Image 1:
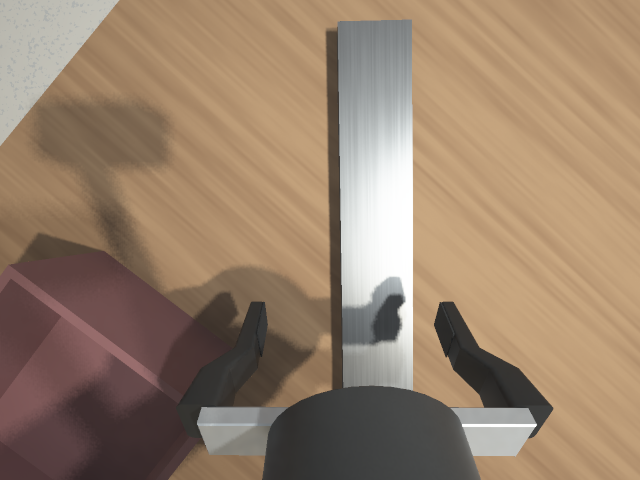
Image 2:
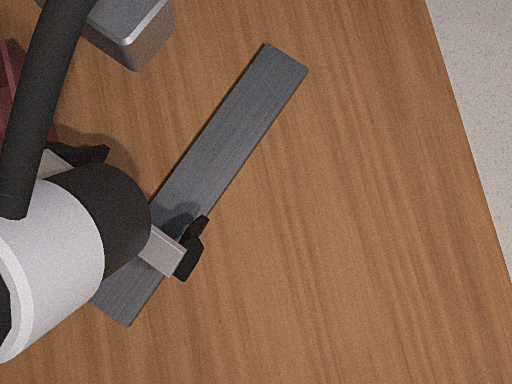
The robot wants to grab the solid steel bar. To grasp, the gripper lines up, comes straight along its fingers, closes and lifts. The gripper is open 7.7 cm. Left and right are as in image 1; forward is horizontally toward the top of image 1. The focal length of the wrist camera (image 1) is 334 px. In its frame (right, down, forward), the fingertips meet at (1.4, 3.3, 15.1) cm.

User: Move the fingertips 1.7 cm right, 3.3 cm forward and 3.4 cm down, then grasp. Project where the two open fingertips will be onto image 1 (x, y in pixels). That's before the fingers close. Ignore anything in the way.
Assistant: (306, 236) and (447, 236)

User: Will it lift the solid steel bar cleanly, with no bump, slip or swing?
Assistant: Yes
